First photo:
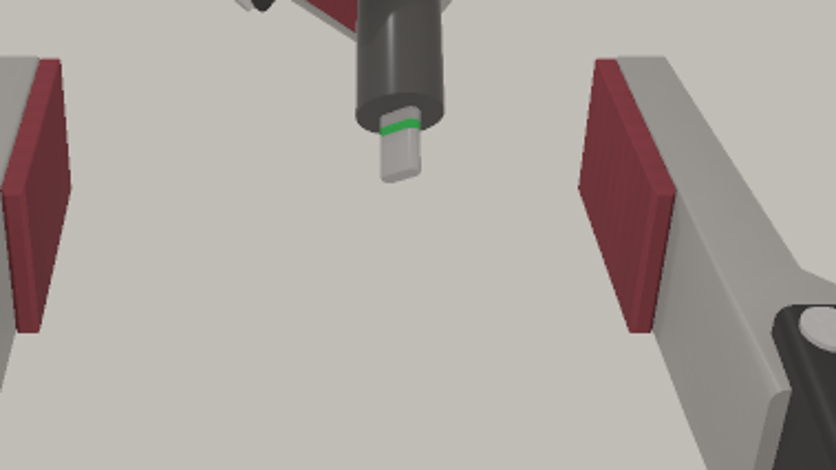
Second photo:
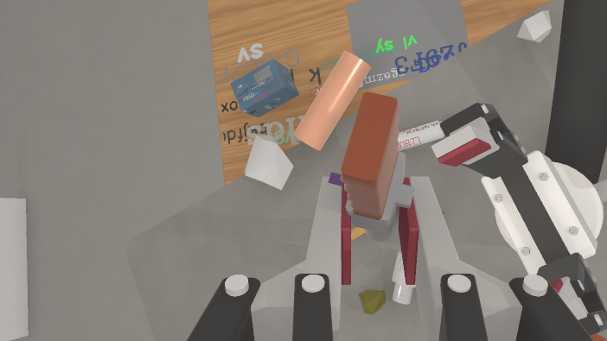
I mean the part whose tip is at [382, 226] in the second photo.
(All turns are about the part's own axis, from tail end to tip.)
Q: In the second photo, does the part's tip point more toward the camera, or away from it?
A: Away
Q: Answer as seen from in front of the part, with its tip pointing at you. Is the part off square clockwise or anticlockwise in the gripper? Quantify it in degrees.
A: 16 degrees anticlockwise
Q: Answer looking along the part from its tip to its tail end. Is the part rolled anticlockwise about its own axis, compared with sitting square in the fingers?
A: Yes
